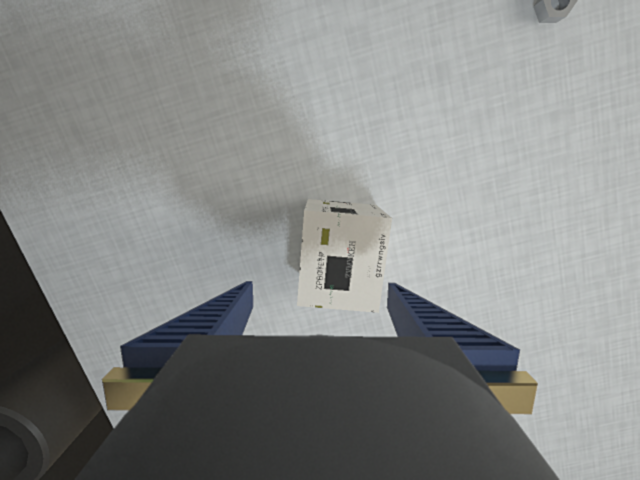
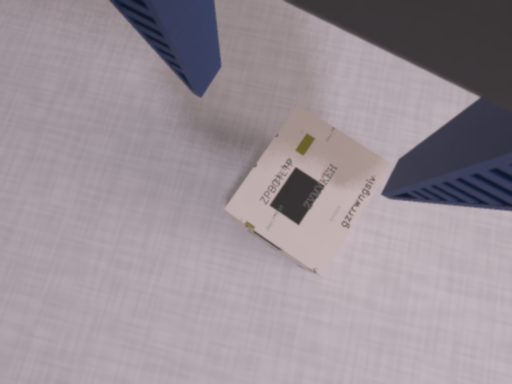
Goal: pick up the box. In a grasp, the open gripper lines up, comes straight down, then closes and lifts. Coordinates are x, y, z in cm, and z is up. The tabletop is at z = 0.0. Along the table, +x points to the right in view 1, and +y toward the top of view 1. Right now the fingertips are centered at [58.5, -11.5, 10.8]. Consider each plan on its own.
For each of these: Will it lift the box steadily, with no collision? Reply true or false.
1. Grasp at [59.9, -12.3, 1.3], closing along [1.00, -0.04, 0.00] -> true
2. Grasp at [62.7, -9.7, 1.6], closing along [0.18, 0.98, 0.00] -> false
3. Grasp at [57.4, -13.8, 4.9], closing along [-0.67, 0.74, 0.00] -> false
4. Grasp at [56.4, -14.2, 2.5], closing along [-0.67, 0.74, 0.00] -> false
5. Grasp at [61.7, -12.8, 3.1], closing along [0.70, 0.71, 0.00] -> false
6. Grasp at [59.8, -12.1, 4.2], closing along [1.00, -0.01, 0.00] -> true
